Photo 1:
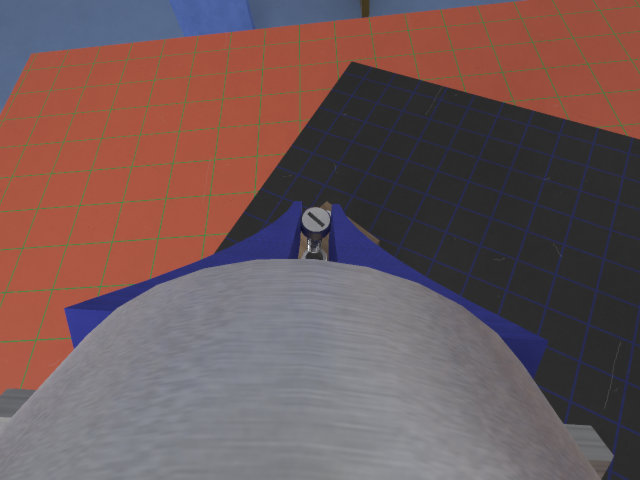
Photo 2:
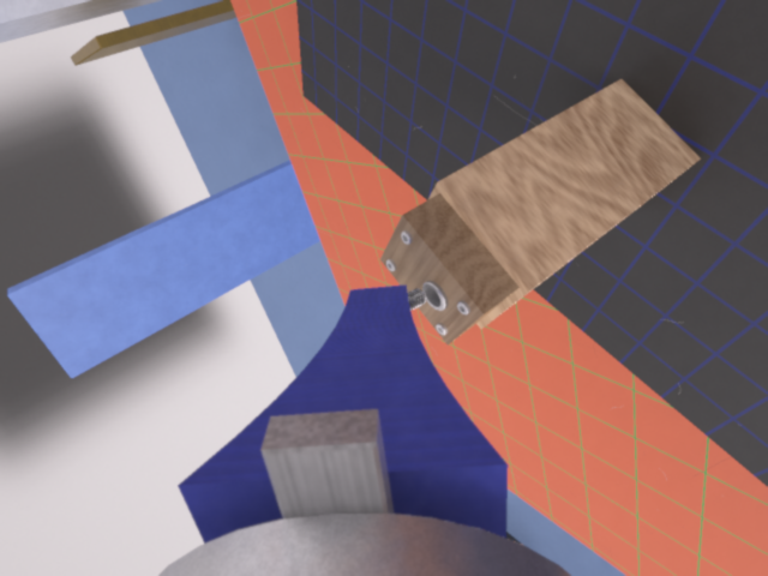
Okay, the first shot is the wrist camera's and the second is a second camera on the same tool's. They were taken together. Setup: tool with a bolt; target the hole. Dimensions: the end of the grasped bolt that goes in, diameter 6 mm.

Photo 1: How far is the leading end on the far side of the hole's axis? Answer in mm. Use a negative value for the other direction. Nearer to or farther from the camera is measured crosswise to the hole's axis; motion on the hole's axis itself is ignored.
4

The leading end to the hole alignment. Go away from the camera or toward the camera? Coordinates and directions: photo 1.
toward

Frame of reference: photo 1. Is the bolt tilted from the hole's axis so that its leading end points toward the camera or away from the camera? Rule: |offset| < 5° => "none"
none

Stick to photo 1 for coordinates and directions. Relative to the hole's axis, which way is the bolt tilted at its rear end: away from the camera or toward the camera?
toward
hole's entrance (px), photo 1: (314, 258)
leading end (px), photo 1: (314, 247)
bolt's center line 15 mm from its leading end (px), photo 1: (315, 229)
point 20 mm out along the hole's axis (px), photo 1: (308, 235)
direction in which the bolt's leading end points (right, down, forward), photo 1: [-0.05, 0.46, 0.89]
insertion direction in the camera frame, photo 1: [0.09, 0.47, 0.88]
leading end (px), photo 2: (420, 296)
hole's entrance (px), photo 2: (432, 297)
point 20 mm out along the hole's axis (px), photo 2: (386, 329)
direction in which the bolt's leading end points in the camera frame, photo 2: [0.78, -0.38, 0.49]
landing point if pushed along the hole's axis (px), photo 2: (424, 293)
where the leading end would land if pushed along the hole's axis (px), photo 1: (314, 249)
